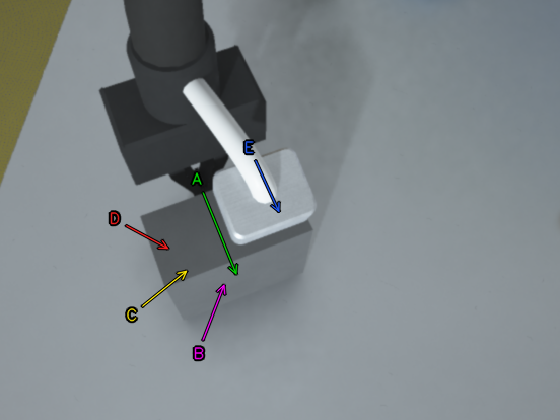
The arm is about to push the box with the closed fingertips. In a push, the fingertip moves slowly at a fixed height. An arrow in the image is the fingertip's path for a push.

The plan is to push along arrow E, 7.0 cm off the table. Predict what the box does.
It slides, and turns clockwise by about 25° (seen from above).
